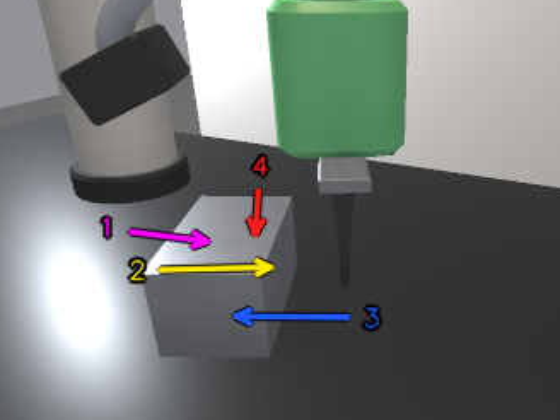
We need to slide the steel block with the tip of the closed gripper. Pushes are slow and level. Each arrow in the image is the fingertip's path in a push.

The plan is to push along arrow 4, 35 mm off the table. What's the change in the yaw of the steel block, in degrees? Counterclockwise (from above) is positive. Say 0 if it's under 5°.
-9

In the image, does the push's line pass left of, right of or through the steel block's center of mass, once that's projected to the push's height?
Right of it

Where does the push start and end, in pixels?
From (258, 190) to (255, 233)
